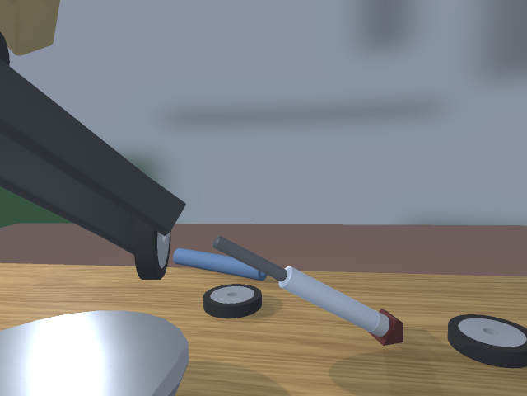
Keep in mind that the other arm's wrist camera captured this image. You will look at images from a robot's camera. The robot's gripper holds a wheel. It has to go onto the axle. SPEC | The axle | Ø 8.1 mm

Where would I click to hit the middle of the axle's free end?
(215, 240)
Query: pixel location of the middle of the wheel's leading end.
(164, 235)
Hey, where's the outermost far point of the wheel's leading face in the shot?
(171, 233)
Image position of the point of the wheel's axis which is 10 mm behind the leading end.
(146, 235)
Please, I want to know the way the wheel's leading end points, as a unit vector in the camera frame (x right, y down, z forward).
[1.00, 0.02, 0.09]
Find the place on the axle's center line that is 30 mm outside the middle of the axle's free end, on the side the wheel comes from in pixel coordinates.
(168, 217)
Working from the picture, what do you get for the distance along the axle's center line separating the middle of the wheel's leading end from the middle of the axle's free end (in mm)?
27
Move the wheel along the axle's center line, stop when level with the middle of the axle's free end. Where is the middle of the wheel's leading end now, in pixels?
(206, 256)
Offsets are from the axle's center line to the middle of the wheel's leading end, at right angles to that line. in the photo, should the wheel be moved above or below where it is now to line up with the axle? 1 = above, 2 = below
1
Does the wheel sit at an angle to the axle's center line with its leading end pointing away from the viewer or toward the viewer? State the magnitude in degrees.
15° toward
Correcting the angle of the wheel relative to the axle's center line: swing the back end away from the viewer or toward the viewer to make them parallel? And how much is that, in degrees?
15° toward
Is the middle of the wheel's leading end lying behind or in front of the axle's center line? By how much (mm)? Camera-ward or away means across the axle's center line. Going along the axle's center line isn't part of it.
Can't tell exactly from this view: probably between 6 mm in front and 6 mm behind. I'd look again from closer, or from another side.
